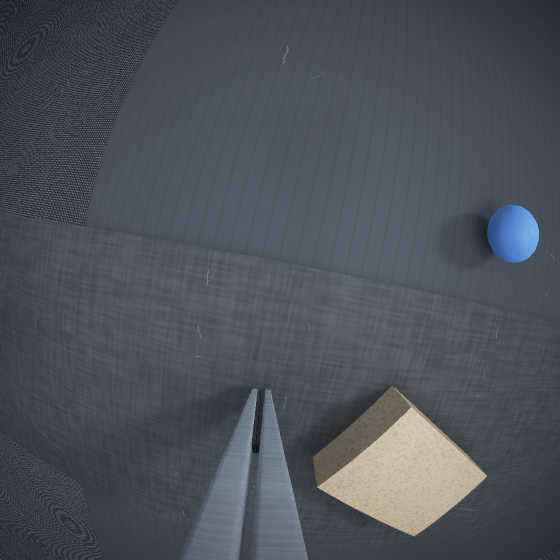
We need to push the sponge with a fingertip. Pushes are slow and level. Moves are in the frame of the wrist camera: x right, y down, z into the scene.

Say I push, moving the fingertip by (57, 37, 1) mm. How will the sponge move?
It slides along with almost no turn.

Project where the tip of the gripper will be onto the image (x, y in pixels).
(360, 445)

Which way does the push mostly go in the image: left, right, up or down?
right

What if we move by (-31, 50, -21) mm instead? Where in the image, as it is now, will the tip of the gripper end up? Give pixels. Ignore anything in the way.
(203, 486)

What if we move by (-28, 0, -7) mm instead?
(206, 396)
